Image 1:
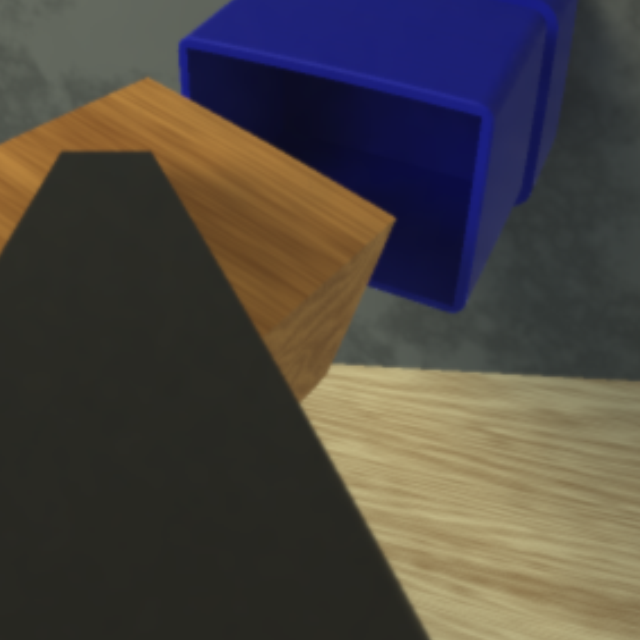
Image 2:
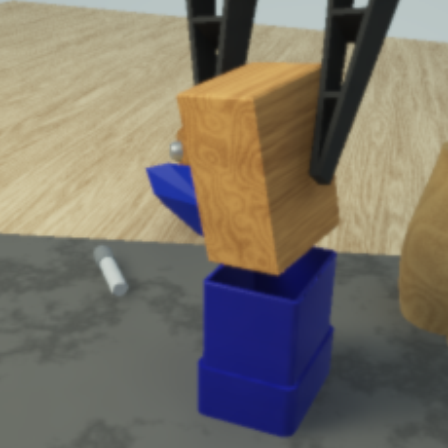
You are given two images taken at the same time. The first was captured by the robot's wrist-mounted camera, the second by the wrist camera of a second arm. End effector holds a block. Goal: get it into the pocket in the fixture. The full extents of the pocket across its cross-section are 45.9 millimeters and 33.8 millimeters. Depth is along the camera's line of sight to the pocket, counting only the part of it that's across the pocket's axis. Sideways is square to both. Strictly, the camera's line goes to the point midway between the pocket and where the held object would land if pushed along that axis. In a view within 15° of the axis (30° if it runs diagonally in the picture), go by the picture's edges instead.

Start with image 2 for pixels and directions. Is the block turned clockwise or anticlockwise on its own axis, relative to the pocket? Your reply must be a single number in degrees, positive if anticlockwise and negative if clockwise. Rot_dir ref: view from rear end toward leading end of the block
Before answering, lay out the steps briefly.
Across its leading end, its midline runs from (245, 238) to (309, 249)
Matched to the pocket, that would run from (241, 241) to (313, 245)
So it's rolled about 13° clockwise
Final answer: -13

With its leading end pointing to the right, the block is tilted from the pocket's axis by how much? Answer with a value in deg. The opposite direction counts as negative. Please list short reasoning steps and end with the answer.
Leading end at (276, 243)
50 mm back along its center line: (257, 107)
If it were straight, that would be at (284, 106)
The difference has a component of 27.3 px to the left
At about 3.03 px/mm, that's 27.3 / 3.03 = 9.0 mm
Its rear end leans asin(9.0 / 50) = 10° that way, so its leading end points to the right
Final answer: 10

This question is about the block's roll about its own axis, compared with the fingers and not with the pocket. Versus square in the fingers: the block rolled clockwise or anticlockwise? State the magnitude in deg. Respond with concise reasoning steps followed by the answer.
Across its leading end, its midline runs from (245, 238) to (309, 249)
Square in the fingers, that would run from (241, 241) to (313, 245)
So it's rolled about 13° clockwise
Final answer: 13° clockwise

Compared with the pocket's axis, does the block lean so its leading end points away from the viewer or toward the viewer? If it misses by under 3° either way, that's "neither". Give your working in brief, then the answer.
If it were straight, the block would be seen about 66° from end-on
It's seen about 65° from end-on
Its rear end leans 66 - 65 = 1° toward the viewer, so its leading end points away from the viewer
Final answer: neither

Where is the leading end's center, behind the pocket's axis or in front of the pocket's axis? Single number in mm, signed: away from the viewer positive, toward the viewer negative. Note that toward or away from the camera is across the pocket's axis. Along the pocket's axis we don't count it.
-8.2

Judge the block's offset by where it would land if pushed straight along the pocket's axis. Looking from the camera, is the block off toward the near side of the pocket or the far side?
Near side

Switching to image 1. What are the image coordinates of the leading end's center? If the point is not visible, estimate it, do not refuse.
(242, 225)

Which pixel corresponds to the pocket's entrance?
(323, 176)

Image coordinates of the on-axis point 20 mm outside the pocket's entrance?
(265, 249)

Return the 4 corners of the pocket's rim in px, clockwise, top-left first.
(186, 47), (481, 116), (453, 306), (197, 225)

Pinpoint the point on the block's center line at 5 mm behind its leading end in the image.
(223, 238)

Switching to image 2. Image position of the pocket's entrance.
(273, 265)

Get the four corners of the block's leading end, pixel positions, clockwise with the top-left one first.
(212, 261), (275, 216), (337, 226), (278, 275)

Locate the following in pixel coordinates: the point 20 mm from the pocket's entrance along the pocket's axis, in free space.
(276, 216)

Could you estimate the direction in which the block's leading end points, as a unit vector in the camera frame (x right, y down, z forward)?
[0.10, 0.86, 0.49]

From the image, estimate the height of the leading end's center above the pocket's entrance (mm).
12.7

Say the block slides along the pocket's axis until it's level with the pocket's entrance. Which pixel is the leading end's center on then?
(274, 274)

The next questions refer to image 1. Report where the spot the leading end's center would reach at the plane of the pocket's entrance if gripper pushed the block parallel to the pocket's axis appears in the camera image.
(279, 182)

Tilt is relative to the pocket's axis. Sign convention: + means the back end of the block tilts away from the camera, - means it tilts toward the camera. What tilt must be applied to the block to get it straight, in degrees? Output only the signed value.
+5

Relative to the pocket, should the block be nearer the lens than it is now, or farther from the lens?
Nearer

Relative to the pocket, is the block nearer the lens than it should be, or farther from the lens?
Farther
